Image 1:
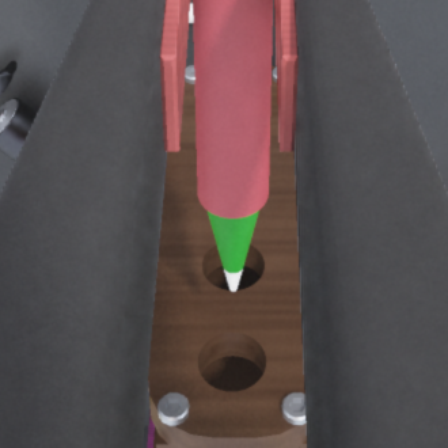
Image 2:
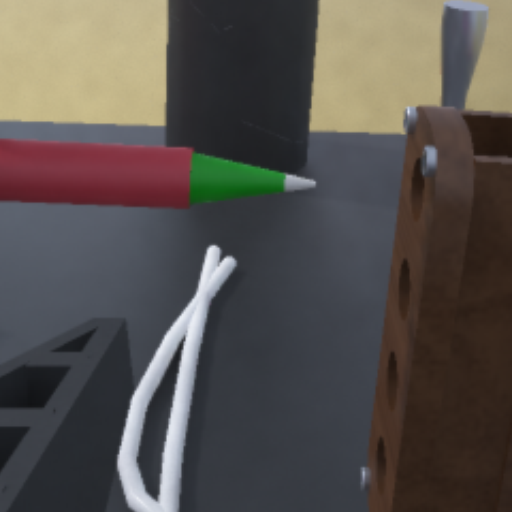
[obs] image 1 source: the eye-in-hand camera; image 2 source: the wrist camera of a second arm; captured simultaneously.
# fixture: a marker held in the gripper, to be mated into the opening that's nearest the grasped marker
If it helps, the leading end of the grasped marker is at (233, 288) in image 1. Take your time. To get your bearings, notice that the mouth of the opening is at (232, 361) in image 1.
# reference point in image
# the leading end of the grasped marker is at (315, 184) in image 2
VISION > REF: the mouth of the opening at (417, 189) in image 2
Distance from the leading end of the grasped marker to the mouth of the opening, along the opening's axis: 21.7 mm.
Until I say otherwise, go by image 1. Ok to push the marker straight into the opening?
Yes. It's lined up and straight, so guide it straight in.
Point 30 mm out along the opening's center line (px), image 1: (231, 258)
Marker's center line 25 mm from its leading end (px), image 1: (233, 194)
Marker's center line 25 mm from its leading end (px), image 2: (194, 178)
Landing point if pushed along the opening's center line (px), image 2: (417, 189)
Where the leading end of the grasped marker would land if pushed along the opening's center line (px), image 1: (233, 361)
